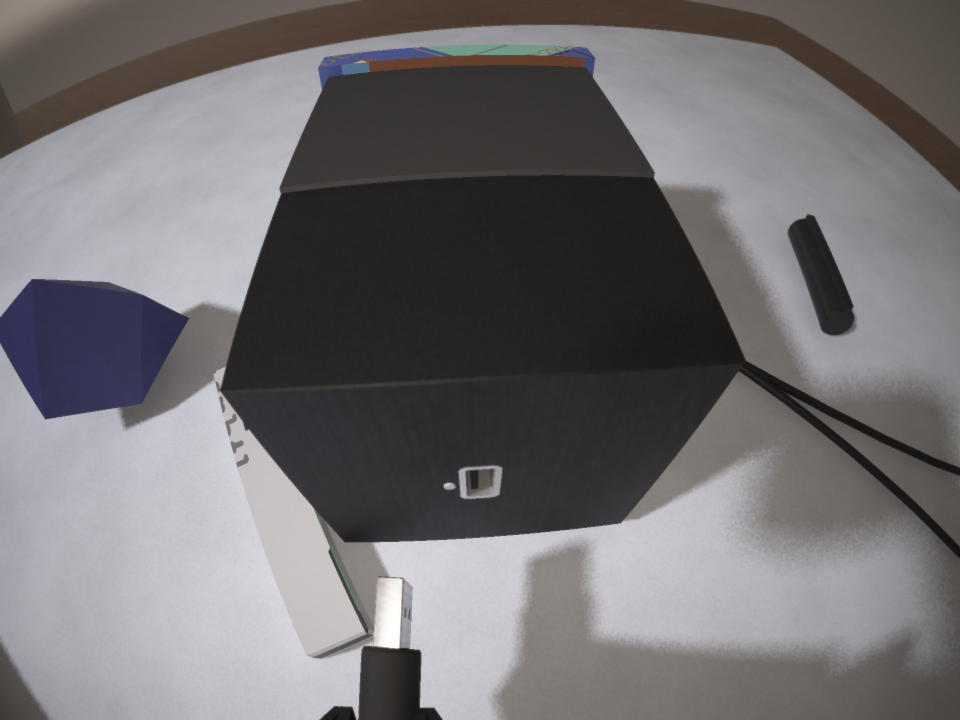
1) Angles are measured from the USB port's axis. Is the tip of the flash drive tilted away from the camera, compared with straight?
No
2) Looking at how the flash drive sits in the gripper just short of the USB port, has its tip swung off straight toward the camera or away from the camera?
Its tip has swung 4° toward the camera.
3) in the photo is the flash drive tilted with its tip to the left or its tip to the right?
right
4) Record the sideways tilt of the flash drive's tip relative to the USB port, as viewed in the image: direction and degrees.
Right, 5°
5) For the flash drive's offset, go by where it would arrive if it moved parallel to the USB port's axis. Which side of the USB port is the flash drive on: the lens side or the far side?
the far side
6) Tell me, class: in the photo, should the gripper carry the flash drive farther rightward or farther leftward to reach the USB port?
It should carry it farther rightward.
